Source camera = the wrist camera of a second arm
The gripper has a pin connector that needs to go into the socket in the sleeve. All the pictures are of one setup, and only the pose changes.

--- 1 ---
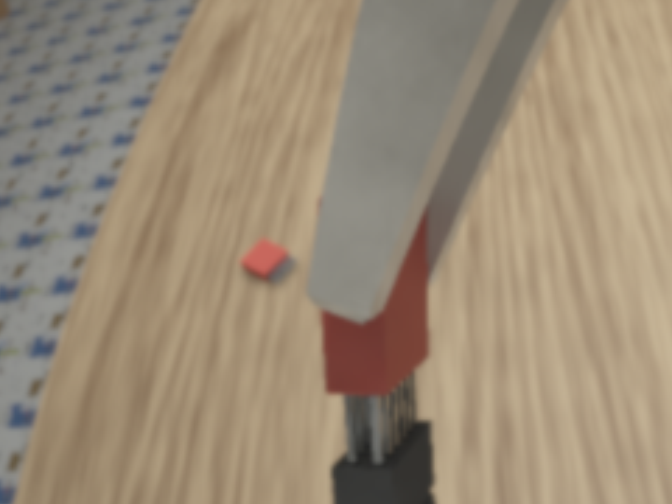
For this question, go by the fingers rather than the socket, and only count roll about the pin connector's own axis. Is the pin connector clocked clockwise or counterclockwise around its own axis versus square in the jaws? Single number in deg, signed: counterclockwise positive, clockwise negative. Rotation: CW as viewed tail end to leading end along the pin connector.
0
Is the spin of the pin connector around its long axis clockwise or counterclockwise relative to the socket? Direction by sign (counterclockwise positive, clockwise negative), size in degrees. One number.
0
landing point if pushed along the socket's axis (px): (385, 442)

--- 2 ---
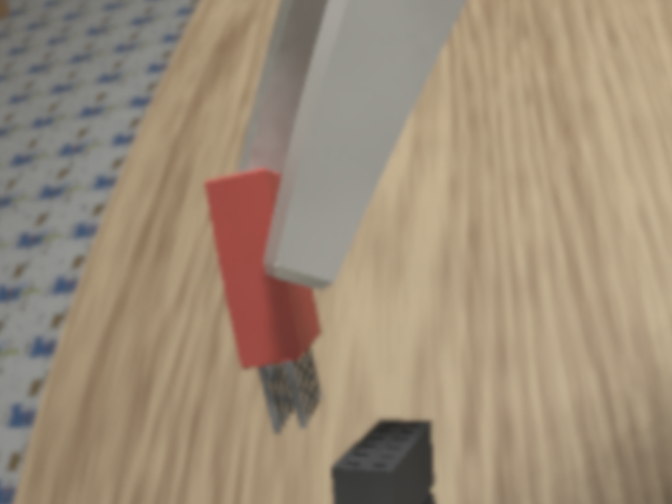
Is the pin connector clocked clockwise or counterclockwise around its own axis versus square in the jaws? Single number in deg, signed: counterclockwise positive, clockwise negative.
-23
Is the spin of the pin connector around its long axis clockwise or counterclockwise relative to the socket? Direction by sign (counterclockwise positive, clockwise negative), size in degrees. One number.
15
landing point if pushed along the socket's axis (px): (302, 437)

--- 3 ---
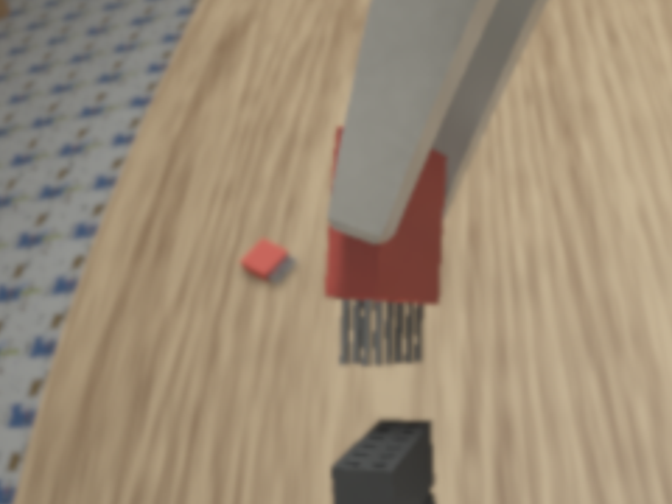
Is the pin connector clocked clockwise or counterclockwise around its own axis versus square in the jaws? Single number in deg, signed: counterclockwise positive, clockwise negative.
-10
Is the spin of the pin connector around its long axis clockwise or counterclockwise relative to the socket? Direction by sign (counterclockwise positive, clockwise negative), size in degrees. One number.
-10
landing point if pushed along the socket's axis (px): (386, 420)

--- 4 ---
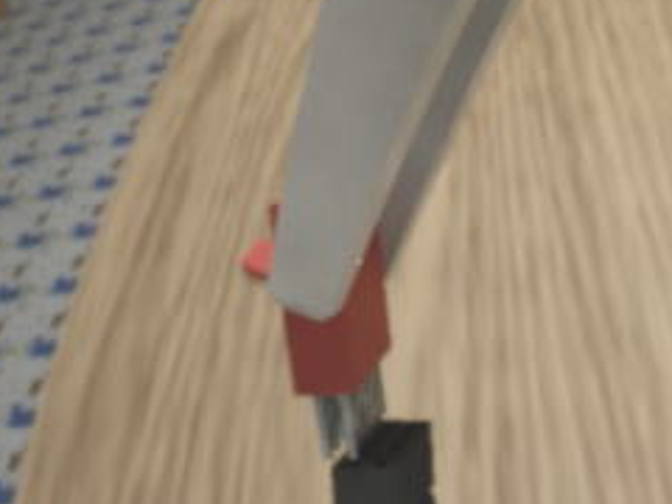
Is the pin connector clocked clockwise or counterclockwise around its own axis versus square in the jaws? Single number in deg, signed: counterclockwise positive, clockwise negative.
0
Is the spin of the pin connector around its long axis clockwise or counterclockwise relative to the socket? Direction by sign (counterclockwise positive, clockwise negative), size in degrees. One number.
4
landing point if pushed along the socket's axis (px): (357, 440)

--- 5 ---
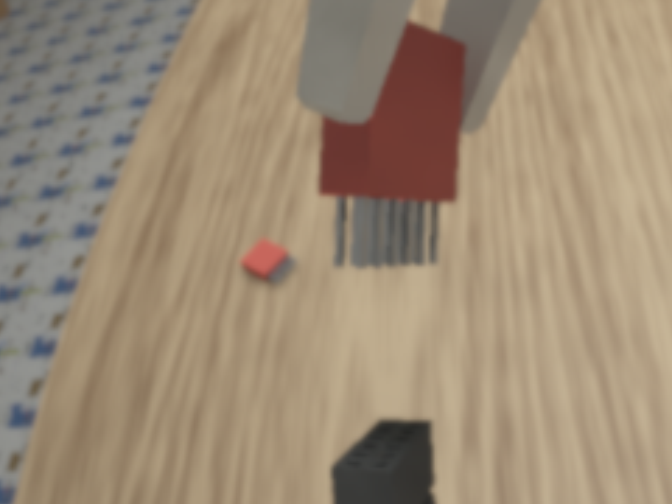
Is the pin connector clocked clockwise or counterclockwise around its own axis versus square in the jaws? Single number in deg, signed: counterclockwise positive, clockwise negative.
0
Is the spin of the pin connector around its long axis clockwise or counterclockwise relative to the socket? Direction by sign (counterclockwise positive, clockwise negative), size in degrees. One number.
-18
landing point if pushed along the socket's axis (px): (394, 430)

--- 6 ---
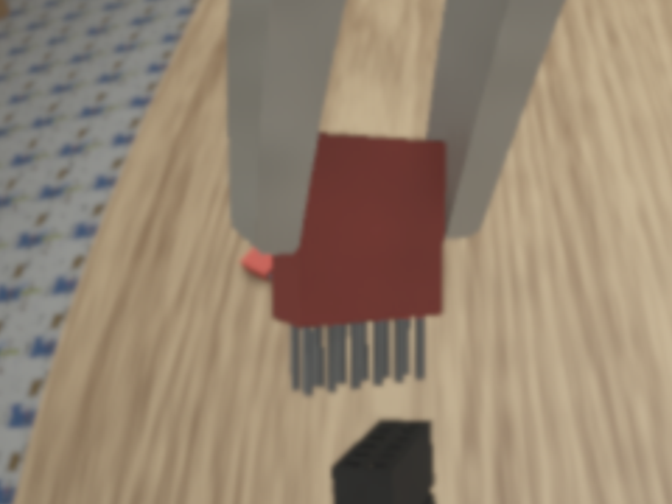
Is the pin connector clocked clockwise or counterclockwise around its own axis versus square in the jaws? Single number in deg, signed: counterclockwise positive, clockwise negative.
0
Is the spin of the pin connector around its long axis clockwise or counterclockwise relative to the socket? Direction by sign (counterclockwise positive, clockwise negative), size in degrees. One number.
-40
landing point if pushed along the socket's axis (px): (363, 440)

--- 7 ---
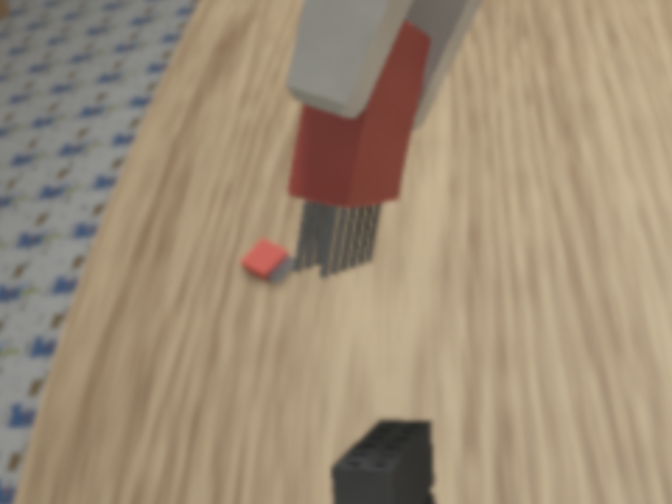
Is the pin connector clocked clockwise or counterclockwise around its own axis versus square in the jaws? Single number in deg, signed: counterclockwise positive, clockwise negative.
0
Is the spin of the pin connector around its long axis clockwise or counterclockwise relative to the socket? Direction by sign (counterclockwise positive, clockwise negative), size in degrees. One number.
0
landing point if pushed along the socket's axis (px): (344, 440)

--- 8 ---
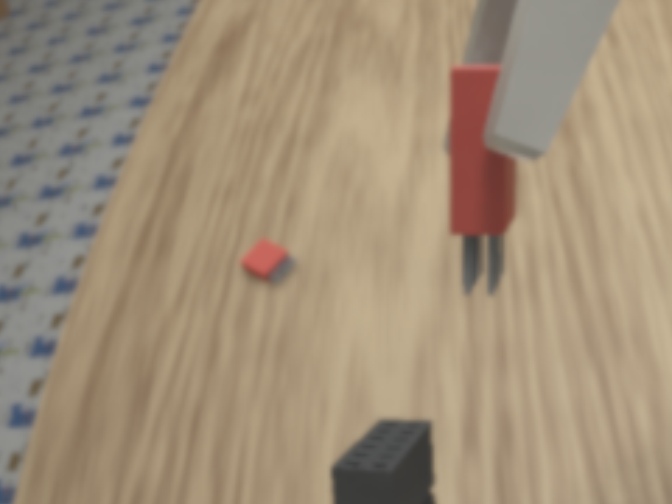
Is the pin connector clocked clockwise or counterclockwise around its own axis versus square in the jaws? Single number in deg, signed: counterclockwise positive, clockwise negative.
-20
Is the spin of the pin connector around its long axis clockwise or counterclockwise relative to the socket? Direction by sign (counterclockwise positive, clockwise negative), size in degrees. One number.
3
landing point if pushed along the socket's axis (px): (487, 400)
